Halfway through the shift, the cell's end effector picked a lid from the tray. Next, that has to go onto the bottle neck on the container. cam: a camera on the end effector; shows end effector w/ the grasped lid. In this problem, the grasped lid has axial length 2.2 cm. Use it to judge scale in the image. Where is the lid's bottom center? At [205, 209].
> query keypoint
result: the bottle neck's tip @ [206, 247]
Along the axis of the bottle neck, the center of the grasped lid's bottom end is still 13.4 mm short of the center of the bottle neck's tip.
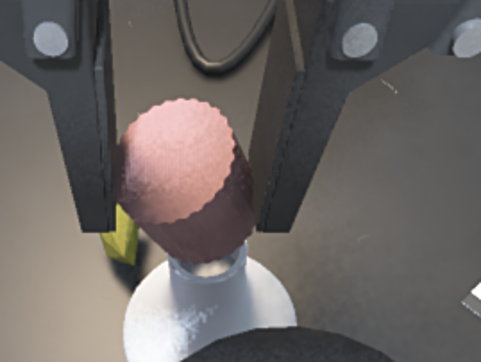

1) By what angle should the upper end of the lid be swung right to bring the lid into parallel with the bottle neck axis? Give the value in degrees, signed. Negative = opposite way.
18
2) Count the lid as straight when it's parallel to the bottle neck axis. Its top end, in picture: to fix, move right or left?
right
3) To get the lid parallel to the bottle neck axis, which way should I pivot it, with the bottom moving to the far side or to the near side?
Near side
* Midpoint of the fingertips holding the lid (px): [184, 192]
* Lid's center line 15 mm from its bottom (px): [182, 178]
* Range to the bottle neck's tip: 15.1 cm
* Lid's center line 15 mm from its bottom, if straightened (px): [203, 163]
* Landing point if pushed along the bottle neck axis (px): [206, 243]
